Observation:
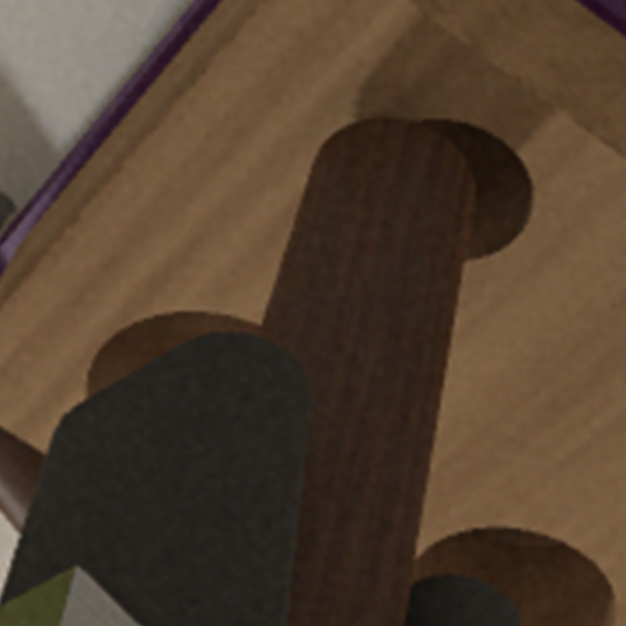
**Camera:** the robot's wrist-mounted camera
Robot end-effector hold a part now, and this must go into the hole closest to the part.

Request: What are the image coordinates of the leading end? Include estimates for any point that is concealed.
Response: (394, 178)
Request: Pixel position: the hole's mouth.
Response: (444, 192)
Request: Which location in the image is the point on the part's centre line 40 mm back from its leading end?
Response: (313, 512)
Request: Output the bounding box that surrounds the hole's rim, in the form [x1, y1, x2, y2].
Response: [356, 119, 534, 261]
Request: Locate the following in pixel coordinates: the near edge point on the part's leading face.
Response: (406, 122)
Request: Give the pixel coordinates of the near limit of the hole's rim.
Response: (461, 121)
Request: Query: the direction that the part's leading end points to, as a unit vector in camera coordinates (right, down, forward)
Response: [0.14, -0.50, 0.86]
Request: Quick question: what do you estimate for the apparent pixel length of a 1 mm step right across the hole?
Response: 10.5
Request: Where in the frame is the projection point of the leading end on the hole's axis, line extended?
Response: (441, 207)
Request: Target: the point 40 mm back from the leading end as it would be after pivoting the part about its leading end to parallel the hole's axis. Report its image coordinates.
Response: (313, 512)
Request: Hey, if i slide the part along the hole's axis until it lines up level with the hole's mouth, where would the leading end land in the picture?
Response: (397, 164)
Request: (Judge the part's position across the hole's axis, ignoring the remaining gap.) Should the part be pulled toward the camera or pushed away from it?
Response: pushed
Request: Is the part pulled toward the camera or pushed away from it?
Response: pulled
